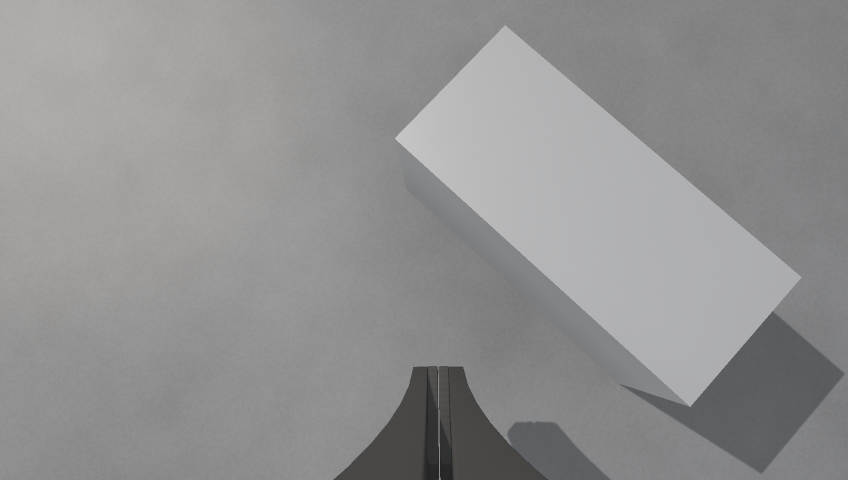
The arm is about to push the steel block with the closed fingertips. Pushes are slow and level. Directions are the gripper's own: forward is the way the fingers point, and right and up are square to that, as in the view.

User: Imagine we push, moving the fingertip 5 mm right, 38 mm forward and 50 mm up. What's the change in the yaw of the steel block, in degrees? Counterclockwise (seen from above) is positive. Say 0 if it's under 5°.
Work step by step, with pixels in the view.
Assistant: The push goes from (438, 373) to (457, 94).
In the view, it goes mostly up.
The center of mass is at (567, 225). Projected to the push's height, it's at (577, 217).
The push's line passes left of the center of mass.
Pushing up, left of the center of mass, turns it clockwise.
Answer: -27
